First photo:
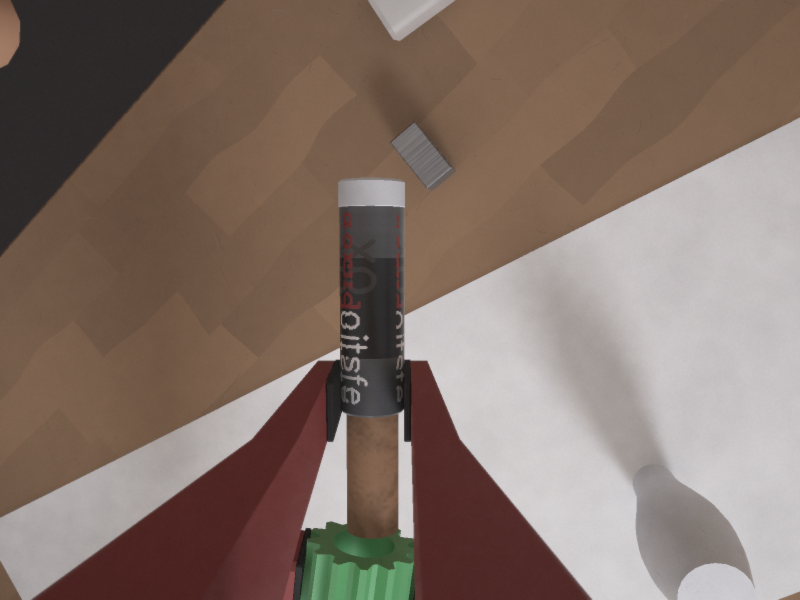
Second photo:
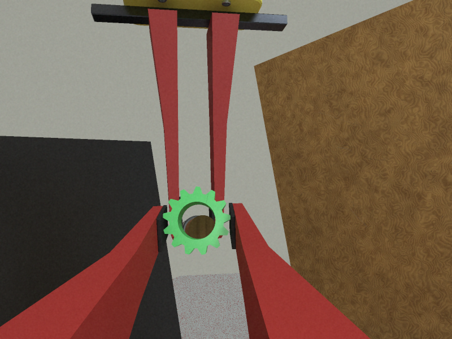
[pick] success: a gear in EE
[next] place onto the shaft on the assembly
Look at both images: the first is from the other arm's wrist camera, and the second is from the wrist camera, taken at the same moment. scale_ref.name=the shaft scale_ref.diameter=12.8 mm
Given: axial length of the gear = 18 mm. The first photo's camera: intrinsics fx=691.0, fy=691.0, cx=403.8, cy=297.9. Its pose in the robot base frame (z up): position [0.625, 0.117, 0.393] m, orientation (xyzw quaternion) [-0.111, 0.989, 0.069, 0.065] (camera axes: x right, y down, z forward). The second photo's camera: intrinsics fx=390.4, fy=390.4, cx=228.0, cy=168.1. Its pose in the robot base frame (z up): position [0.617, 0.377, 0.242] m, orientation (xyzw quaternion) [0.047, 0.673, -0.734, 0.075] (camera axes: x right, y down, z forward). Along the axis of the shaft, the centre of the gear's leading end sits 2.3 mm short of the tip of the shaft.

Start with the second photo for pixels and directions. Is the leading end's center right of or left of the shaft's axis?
Left

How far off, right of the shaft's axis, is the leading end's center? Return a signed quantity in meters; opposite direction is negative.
-0.002

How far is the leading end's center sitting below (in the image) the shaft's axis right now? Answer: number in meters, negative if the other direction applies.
-0.003

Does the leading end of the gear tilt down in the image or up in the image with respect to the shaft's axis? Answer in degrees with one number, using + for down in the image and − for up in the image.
-1

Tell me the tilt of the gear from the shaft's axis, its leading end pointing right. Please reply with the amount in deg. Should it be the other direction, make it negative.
8

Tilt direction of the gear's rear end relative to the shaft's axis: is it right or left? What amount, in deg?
Left, 8 degrees
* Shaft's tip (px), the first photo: (372, 528)
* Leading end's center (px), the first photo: (363, 542)
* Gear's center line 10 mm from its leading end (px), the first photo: (358, 582)
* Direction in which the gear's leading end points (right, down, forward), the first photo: [0.13, -0.99, -0.08]
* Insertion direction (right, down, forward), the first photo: [0.00, -1.00, -0.07]
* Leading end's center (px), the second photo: (198, 221)
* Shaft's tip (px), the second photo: (202, 229)
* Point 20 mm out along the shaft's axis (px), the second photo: (207, 228)
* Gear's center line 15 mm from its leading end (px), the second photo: (196, 220)
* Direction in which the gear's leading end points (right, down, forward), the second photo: [-0.03, 0.16, 0.99]
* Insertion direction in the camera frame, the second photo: [-0.16, 0.17, 0.97]
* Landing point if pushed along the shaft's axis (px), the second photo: (198, 221)
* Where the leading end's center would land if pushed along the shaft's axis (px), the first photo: (363, 533)
